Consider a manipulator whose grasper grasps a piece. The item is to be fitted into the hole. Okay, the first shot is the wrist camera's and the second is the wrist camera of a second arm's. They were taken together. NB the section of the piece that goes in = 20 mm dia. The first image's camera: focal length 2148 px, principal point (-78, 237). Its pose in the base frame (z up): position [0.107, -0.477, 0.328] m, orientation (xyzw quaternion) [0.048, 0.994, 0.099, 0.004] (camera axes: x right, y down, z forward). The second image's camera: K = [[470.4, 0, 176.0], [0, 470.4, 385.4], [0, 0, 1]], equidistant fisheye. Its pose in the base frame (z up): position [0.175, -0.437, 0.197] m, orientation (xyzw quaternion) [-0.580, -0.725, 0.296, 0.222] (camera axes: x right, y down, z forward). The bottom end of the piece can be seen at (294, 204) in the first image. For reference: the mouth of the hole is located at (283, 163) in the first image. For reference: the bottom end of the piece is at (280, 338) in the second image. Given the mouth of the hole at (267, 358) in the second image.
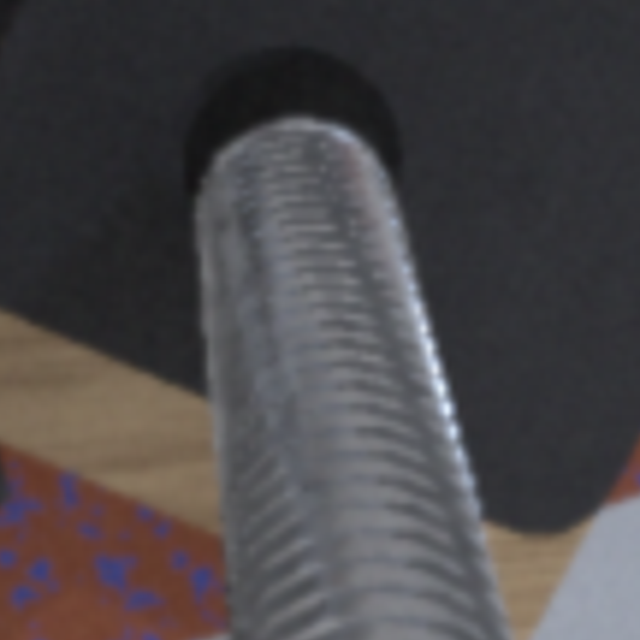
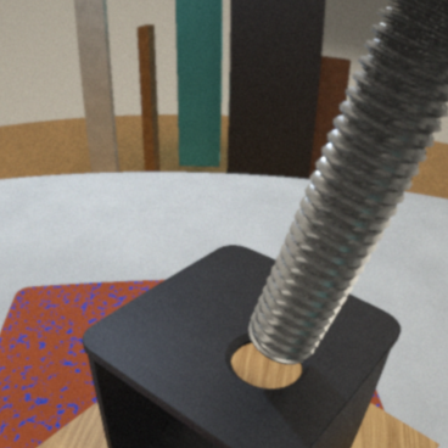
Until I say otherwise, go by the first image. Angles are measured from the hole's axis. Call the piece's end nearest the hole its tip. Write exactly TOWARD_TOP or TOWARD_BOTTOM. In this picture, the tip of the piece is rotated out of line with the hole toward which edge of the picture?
TOWARD_TOP
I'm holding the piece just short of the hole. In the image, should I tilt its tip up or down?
Down
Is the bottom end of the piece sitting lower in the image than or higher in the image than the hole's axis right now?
lower
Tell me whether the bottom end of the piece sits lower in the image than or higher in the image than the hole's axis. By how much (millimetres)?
lower, 2.7 mm
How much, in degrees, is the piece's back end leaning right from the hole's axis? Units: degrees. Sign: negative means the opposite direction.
-5
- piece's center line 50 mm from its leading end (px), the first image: (336, 452)
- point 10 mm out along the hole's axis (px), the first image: (299, 180)
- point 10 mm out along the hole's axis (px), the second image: (271, 332)
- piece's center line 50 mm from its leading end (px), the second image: (355, 190)
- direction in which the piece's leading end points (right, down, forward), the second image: [-0.17, 0.55, 0.82]
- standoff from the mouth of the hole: 8.8 mm
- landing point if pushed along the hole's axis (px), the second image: (276, 360)
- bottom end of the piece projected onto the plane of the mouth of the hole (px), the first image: (280, 189)
